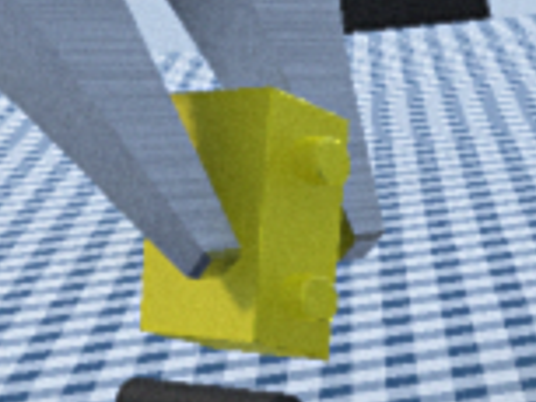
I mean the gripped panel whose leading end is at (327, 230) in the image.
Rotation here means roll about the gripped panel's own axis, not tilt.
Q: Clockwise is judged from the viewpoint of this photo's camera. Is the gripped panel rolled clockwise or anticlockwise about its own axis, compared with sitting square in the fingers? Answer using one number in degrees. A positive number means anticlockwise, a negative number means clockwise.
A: -21.3
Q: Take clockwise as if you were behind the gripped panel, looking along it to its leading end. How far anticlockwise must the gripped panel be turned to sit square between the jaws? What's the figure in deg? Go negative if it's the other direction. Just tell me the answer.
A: -21.3
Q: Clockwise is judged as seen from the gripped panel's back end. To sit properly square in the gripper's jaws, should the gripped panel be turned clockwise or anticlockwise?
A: Clockwise
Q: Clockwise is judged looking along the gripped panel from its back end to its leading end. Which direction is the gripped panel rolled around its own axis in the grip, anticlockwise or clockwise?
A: Anticlockwise
